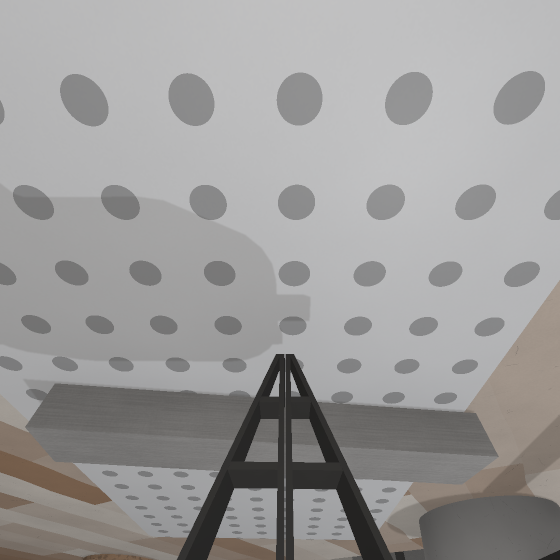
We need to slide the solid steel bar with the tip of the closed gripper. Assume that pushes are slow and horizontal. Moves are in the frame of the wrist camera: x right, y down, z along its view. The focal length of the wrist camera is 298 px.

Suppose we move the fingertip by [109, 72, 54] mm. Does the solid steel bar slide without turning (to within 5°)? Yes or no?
No
